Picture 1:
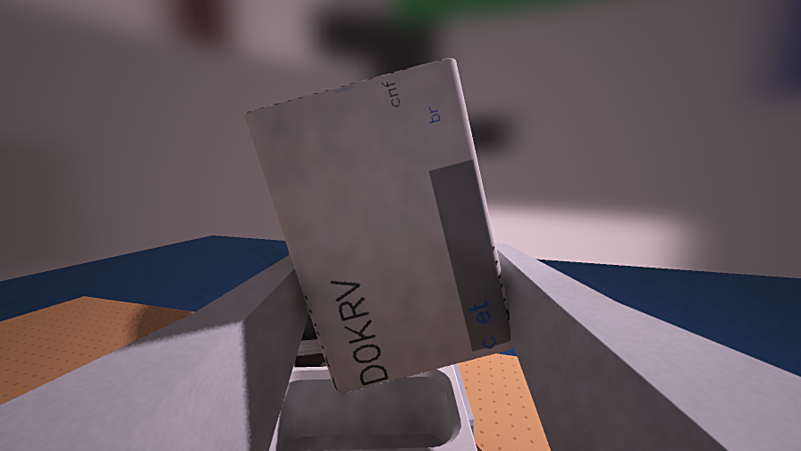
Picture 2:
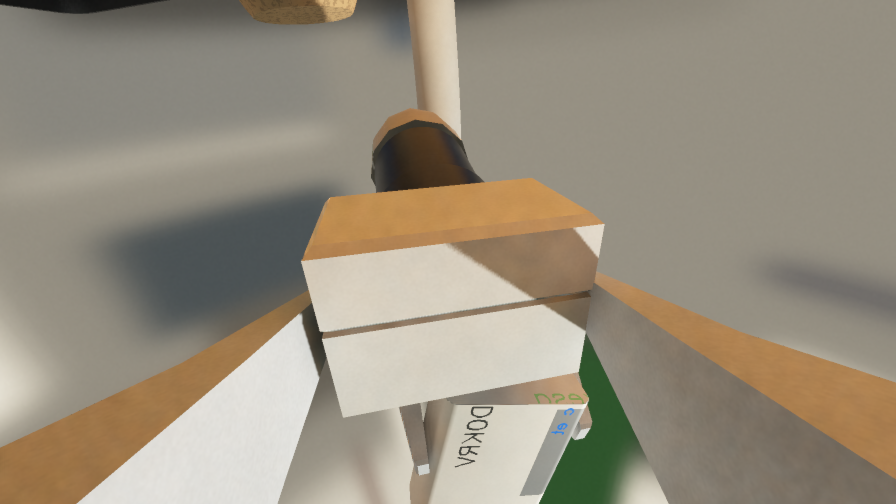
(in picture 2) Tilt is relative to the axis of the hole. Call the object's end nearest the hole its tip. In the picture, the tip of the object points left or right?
right

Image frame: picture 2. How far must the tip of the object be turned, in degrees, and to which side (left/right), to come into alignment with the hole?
13 degrees, left

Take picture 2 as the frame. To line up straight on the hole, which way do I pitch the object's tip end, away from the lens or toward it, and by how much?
Toward the lens, 4°

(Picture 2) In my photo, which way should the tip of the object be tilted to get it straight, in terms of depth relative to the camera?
Toward the camera

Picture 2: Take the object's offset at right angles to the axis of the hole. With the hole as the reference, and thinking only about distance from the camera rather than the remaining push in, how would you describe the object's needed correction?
Closer to the camera

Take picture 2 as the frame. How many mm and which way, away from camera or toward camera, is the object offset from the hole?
5.0 mm away from the camera.

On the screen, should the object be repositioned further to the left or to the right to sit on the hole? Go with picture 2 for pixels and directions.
It should be repositioned further to the left.
